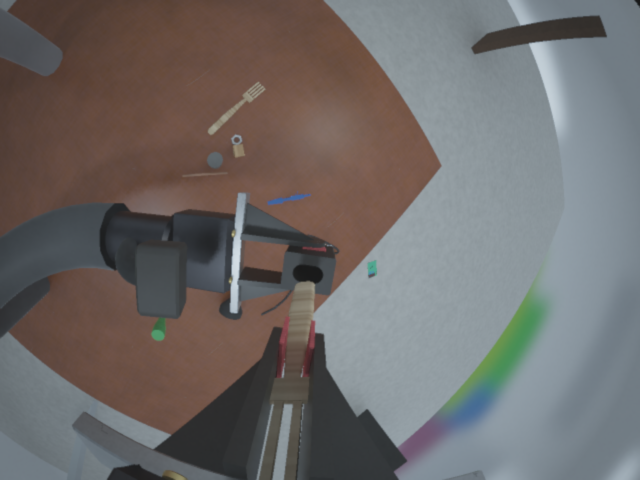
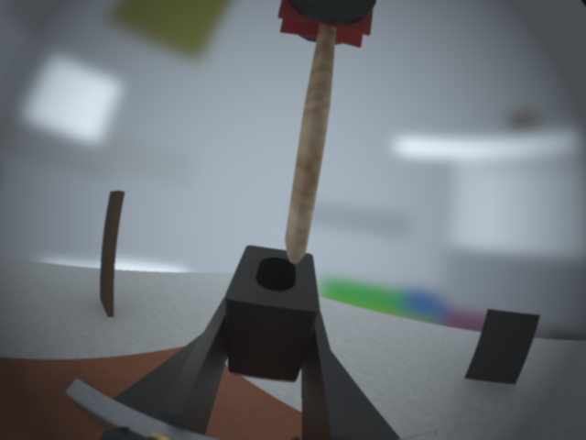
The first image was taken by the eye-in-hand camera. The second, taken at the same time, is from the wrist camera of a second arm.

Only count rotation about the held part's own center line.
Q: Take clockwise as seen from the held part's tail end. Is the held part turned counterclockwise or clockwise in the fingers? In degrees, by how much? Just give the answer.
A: counterclockwise, 14.3 degrees
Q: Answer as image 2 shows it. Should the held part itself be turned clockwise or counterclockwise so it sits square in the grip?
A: clockwise
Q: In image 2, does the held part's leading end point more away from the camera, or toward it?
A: away
